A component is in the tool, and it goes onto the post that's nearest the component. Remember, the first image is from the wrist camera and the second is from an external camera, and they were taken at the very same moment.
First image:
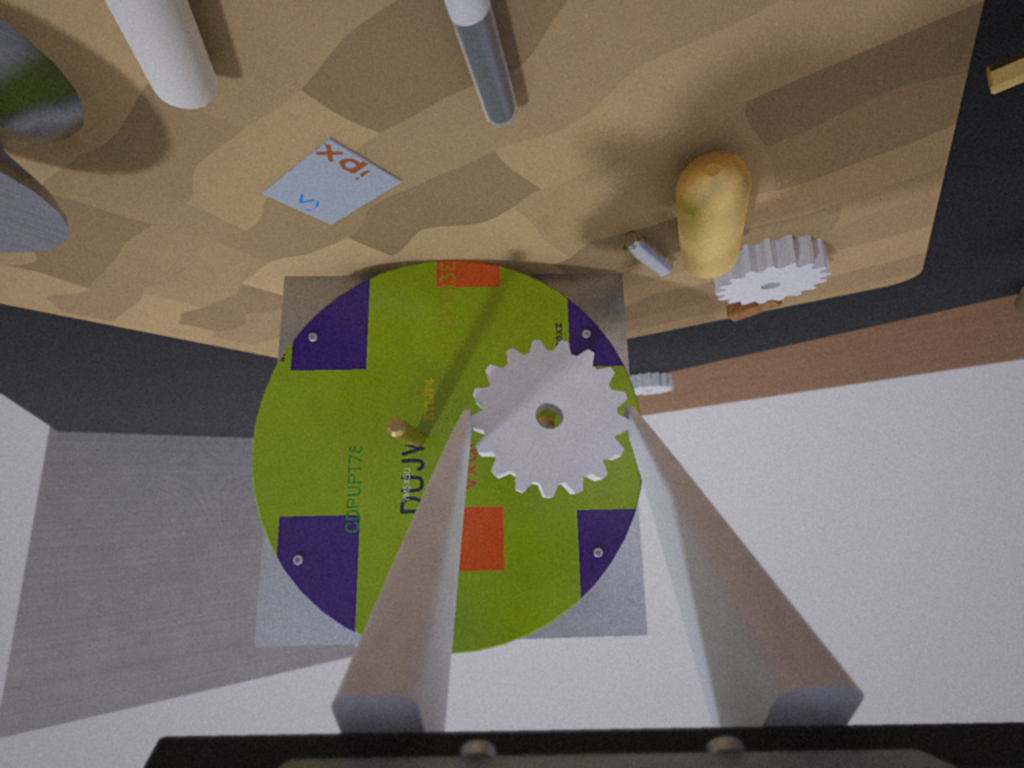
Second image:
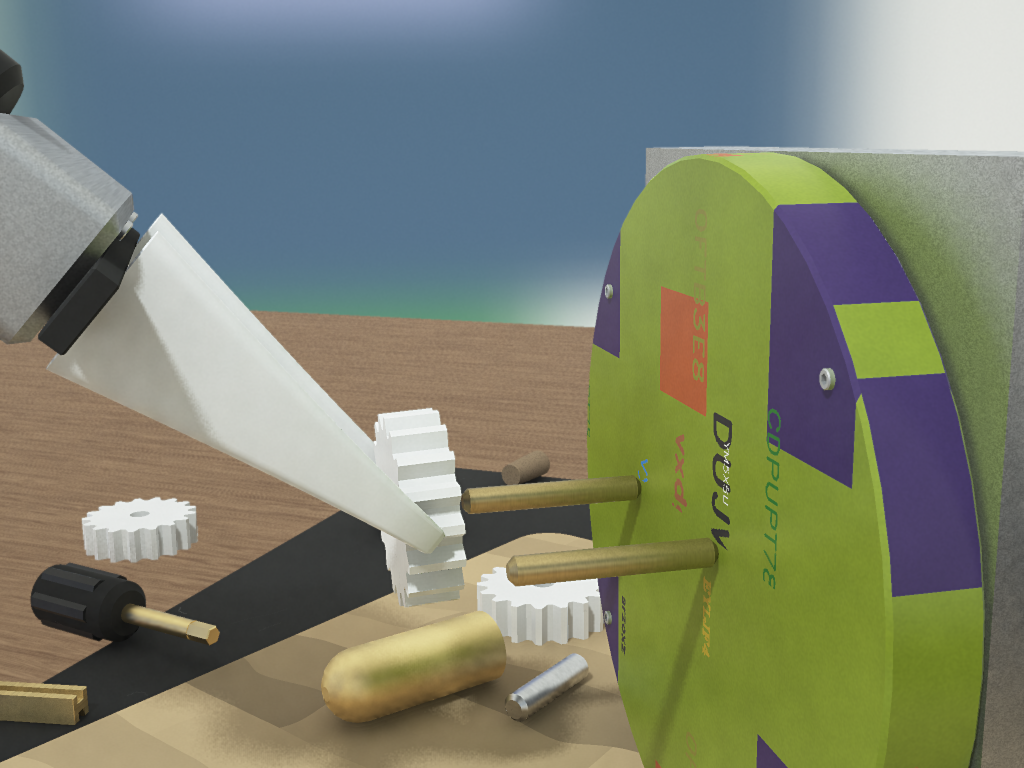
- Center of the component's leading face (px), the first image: (547, 422)
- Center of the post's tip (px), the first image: (545, 424)
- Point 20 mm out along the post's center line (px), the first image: (551, 416)
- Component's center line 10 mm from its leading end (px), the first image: (548, 417)
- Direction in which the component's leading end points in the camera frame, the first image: [0.01, 0.24, 0.97]
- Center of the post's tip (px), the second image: (462, 501)
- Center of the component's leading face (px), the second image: (443, 503)
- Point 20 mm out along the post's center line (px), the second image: (388, 507)
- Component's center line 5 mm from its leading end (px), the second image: (425, 505)
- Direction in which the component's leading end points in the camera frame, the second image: [0.96, -0.11, 0.24]
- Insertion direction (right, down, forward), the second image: [0.98, -0.06, 0.21]
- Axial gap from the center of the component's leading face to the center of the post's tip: 0.5 cm
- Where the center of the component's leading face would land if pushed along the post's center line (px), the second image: (462, 501)
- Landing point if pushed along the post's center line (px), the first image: (545, 424)

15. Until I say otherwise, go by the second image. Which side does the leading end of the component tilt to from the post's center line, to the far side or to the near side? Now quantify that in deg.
1° to the far side

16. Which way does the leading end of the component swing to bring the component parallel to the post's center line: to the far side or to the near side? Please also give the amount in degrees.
1° to the near side

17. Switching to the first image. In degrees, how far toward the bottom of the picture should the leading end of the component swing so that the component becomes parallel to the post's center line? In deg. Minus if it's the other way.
-2

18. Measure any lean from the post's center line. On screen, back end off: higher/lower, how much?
Higher, 2°
